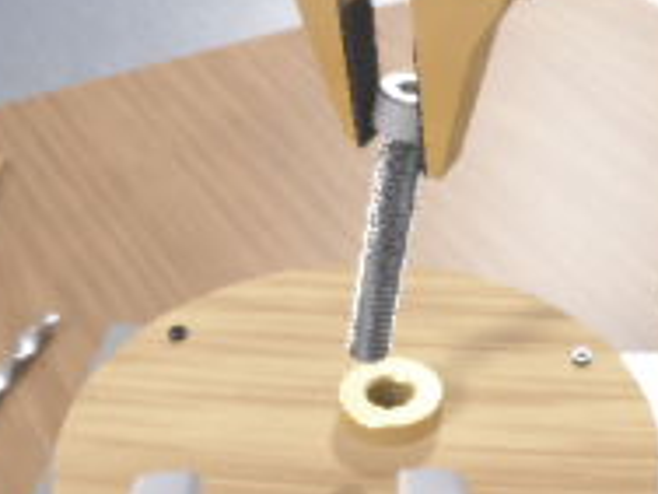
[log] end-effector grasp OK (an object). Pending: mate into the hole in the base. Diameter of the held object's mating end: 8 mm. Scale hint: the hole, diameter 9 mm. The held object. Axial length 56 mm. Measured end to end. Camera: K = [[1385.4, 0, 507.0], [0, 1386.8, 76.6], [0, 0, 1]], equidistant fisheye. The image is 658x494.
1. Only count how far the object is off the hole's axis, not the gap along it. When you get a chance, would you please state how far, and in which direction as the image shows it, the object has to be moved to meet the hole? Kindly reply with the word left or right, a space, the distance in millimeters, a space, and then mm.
right 3.9 mm

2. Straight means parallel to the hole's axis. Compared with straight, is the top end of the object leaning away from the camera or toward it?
Away

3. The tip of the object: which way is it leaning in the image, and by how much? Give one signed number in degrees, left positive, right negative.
11°

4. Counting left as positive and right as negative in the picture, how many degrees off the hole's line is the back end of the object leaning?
-11°
